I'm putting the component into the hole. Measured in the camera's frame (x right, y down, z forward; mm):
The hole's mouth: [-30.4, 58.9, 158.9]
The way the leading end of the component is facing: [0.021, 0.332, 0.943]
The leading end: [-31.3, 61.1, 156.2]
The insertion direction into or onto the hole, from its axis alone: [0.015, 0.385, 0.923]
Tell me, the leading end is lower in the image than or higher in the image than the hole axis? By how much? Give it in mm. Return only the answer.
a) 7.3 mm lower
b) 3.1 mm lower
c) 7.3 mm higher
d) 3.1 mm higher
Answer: b
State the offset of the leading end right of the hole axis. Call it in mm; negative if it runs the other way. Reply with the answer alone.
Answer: -0.8
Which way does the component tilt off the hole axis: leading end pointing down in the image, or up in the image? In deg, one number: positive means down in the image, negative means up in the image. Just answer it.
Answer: -3
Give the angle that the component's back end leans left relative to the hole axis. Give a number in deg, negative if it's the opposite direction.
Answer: 0
